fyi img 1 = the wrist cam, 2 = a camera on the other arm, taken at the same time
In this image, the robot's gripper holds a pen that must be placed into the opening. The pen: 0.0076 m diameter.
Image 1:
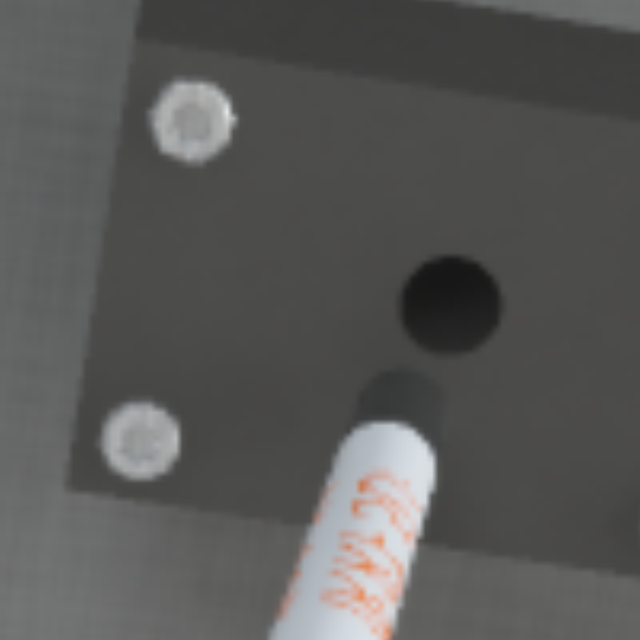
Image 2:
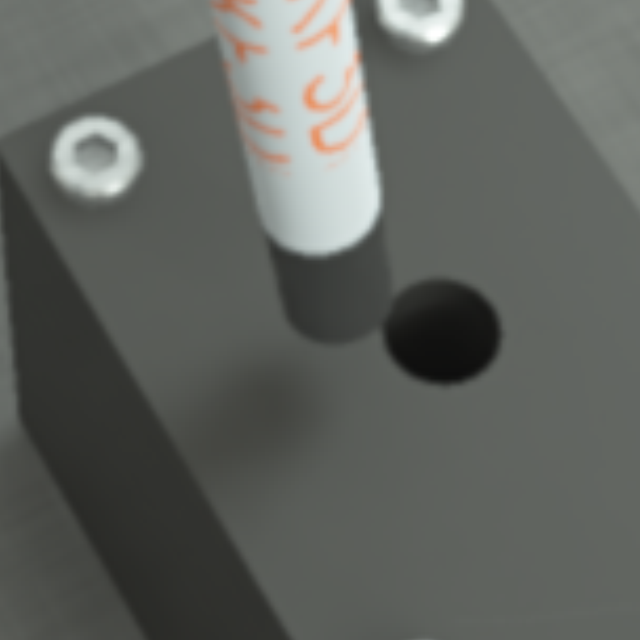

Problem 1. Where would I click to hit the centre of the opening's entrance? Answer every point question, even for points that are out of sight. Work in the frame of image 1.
(450, 306)

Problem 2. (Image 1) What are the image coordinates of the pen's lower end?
(405, 408)

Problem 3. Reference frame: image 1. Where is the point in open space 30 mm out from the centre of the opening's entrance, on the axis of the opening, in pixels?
(480, 411)

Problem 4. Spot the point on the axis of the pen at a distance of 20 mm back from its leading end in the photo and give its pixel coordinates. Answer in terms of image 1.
(373, 506)

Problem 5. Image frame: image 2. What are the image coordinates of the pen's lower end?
(338, 303)

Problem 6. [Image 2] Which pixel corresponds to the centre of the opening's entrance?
(441, 331)

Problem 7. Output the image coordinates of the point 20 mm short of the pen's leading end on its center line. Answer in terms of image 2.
(306, 137)

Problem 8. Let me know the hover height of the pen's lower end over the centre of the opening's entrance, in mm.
7

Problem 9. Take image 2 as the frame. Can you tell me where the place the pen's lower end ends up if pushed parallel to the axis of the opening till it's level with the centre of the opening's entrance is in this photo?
(331, 344)

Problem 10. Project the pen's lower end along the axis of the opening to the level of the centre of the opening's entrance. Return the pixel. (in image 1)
(400, 386)

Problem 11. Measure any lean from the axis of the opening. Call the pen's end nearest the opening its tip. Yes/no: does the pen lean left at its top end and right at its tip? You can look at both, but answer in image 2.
yes

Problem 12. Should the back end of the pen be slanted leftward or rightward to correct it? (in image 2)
It should be slanted rightward.

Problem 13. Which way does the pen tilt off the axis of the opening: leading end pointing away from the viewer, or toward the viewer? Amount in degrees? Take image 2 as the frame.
2.5 degrees toward

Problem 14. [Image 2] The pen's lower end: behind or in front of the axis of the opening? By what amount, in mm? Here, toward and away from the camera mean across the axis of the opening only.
3 mm in front

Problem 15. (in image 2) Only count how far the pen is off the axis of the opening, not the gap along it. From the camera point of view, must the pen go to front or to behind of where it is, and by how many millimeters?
To behind, 3 mm

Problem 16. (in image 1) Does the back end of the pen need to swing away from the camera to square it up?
No

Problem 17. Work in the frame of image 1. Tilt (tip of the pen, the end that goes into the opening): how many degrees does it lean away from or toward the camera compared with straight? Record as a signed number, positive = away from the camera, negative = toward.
-2.2°
